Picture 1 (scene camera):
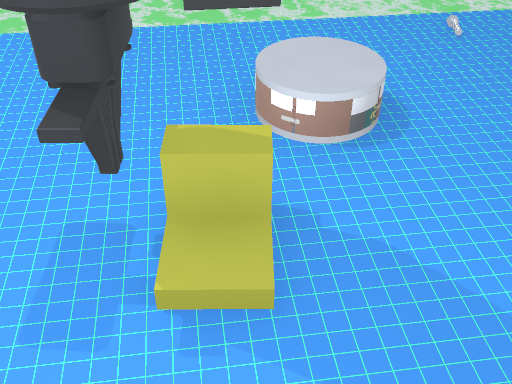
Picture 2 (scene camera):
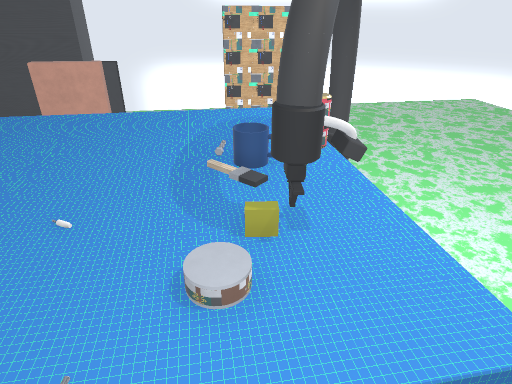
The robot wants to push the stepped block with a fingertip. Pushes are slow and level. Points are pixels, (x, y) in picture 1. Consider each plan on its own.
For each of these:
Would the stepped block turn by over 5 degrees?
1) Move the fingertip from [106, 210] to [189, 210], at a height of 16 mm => No.
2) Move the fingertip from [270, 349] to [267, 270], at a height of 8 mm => Yes.
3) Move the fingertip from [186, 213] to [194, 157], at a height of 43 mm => Yes.
